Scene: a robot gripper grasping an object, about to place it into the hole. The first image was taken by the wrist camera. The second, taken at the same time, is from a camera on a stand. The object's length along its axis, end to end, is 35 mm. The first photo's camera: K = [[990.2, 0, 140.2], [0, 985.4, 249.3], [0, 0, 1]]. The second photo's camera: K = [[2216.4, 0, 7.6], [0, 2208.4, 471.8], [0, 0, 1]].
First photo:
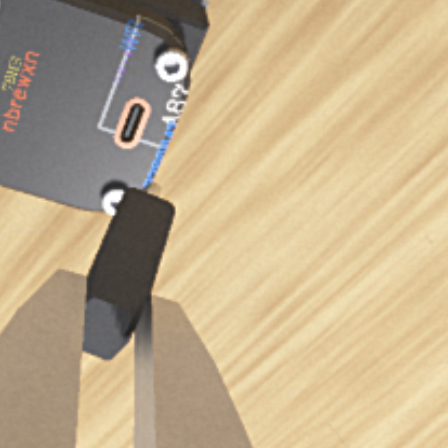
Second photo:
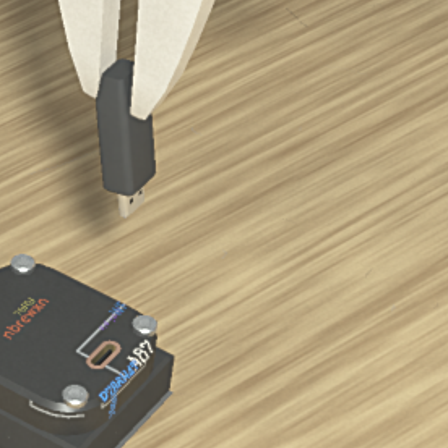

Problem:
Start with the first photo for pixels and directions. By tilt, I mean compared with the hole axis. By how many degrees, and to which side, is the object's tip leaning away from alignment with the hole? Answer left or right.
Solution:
10 degrees, right
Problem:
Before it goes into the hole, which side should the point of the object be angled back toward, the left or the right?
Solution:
It should be angled back toward the left.
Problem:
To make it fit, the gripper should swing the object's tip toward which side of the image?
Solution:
Left
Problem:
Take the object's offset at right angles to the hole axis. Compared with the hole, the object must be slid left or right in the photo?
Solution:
Left
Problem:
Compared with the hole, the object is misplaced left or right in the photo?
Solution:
Right
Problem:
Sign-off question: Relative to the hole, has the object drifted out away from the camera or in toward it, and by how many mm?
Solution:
In toward the camera, 5.3 mm
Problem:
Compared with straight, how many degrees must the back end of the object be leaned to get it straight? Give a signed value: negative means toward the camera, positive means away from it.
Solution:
+5°
